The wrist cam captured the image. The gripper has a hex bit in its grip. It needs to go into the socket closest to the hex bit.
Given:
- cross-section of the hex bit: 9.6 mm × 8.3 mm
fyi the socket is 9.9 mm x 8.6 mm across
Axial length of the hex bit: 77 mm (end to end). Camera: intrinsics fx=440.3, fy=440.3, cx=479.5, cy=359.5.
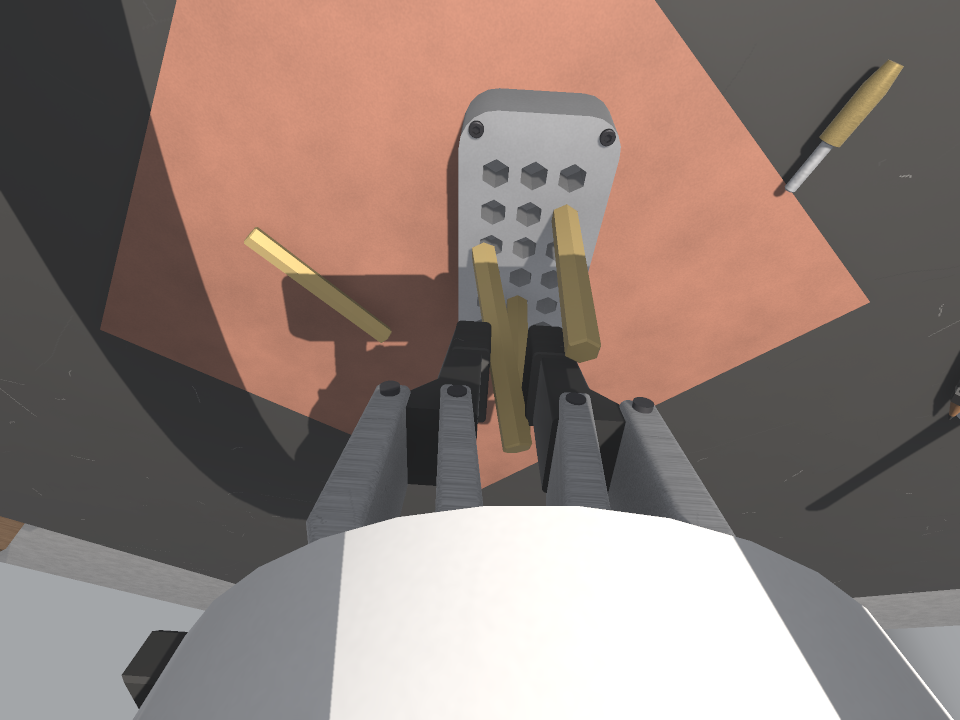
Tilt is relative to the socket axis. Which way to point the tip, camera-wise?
Away from the camera.
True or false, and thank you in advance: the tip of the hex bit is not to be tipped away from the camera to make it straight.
False
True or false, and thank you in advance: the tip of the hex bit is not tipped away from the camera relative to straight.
True
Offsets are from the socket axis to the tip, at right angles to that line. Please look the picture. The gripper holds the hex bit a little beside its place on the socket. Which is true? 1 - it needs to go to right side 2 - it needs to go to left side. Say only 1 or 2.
1
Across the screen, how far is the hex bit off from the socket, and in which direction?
3 mm to the left
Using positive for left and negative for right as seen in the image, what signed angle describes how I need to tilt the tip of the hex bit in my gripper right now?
-11°
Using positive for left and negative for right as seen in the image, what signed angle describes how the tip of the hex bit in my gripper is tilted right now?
11°
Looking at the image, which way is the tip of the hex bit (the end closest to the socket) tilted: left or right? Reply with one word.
left
